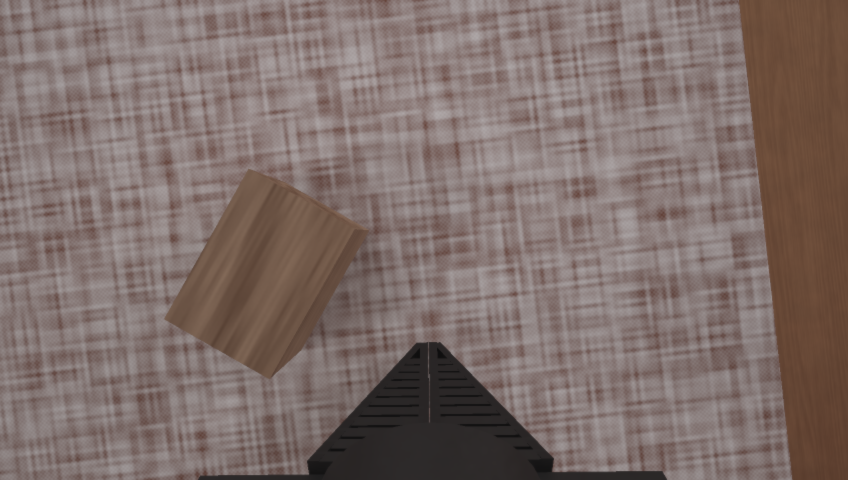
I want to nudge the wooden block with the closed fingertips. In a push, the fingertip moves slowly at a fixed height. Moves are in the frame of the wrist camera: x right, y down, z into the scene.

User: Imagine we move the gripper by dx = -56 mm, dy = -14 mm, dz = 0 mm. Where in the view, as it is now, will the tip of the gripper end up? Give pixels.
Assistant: (281, 310)

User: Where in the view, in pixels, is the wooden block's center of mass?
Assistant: (278, 269)

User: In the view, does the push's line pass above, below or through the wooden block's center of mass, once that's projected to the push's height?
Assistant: Below it

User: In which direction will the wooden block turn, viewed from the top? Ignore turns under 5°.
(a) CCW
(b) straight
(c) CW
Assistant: c

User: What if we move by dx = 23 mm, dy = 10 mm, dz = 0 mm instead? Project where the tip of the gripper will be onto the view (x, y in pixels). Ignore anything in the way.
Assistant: (489, 373)

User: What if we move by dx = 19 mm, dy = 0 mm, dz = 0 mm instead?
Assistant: (479, 348)
